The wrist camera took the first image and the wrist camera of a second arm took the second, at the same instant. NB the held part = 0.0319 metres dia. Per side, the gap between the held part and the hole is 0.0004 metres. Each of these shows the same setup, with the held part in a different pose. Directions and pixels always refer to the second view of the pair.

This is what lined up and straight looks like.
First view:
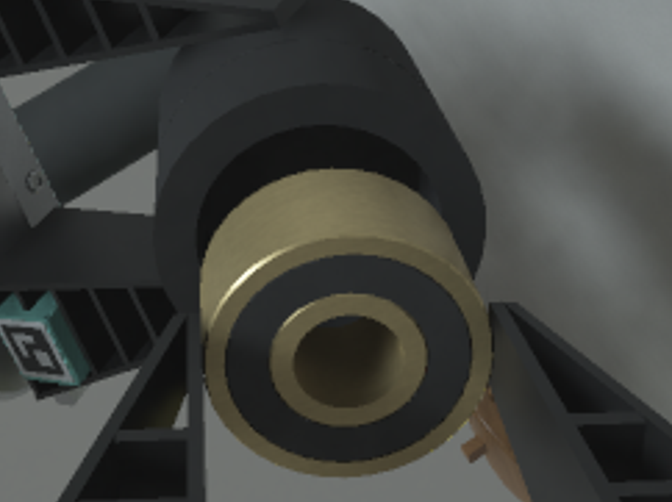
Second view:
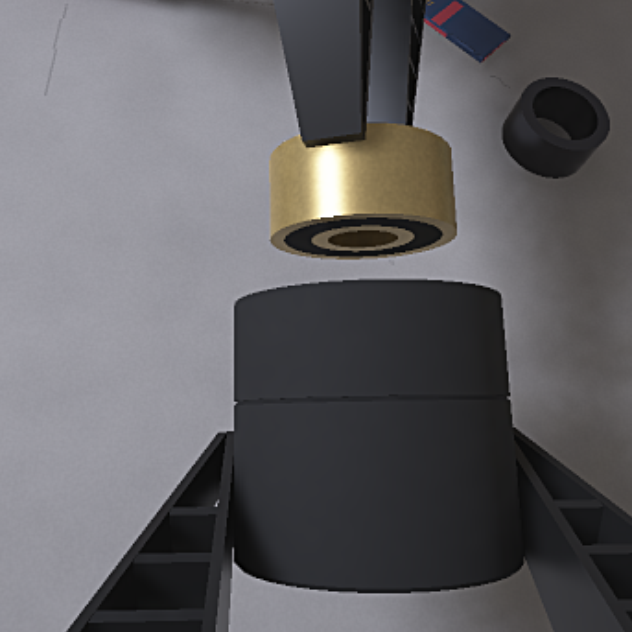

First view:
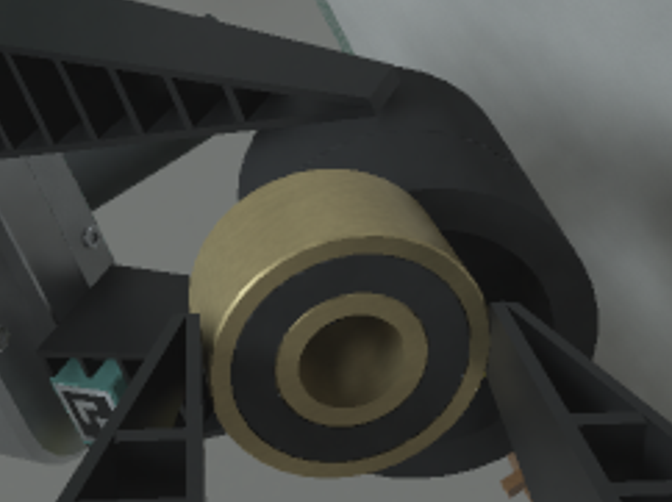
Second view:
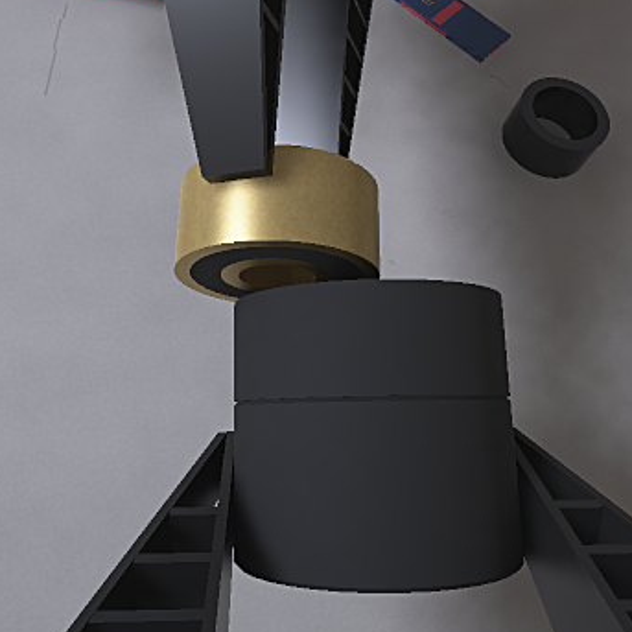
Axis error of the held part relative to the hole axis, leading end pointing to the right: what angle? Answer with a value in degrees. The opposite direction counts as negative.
-2.1
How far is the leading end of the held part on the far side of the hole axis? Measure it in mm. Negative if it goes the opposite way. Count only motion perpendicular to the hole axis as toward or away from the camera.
-10.6
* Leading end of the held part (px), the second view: (277,277)
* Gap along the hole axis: 2.8 mm

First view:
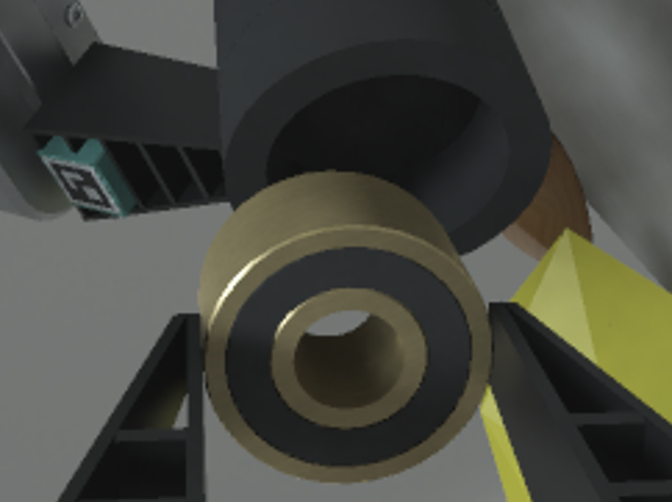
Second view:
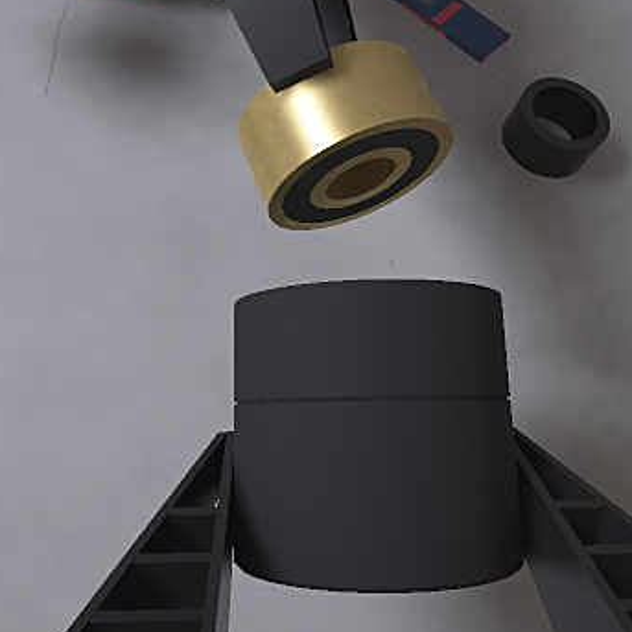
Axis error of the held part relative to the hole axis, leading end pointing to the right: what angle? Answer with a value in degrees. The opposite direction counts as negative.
20.7
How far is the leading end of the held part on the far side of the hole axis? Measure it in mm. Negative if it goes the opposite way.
-10.3
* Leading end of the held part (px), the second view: (361,179)
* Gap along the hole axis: 18.5 mm
